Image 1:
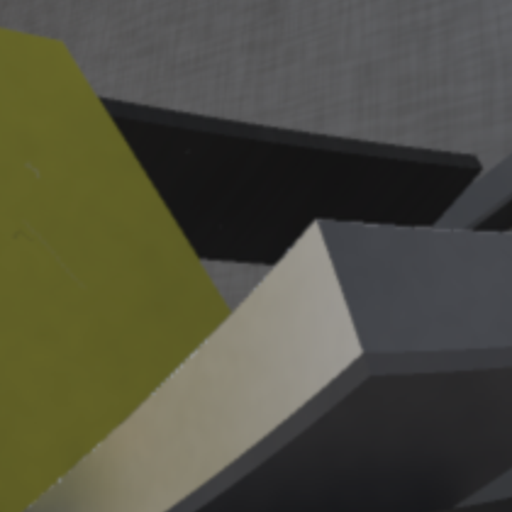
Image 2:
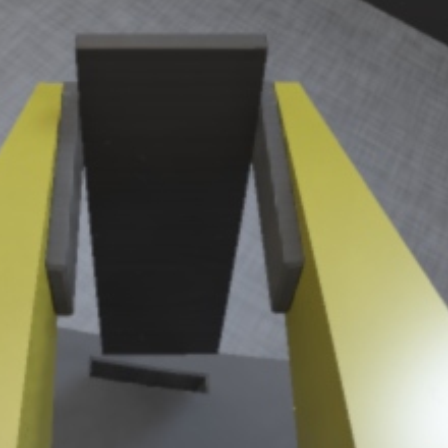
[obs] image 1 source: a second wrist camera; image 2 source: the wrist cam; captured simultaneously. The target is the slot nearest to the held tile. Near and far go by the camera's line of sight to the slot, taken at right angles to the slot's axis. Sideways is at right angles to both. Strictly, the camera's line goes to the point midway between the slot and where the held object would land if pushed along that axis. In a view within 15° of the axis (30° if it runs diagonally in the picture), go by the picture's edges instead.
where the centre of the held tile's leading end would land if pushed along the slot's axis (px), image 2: [149, 369]
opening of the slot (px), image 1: [469, 241]
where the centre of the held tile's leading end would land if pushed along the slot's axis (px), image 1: [466, 233]
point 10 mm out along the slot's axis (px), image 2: [161, 354]
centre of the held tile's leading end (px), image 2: [160, 349]
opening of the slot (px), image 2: [149, 376]

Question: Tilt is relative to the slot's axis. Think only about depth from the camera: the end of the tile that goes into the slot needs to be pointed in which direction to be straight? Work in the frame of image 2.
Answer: Toward the camera

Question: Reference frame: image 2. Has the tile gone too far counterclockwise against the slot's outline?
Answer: Yes

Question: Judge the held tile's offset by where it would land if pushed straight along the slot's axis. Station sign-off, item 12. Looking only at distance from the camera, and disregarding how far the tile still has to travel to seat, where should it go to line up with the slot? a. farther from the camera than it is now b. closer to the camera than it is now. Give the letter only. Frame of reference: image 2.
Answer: b

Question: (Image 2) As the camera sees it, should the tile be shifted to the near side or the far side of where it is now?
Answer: the near side
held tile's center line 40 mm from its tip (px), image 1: [207, 193]
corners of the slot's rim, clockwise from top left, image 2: [92, 358], [206, 375], [207, 391], [90, 374]
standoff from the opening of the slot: 9 mm
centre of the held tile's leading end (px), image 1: [432, 216]
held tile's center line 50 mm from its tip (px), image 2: [165, 222]

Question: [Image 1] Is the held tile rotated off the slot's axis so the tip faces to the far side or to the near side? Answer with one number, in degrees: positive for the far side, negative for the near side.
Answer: -2
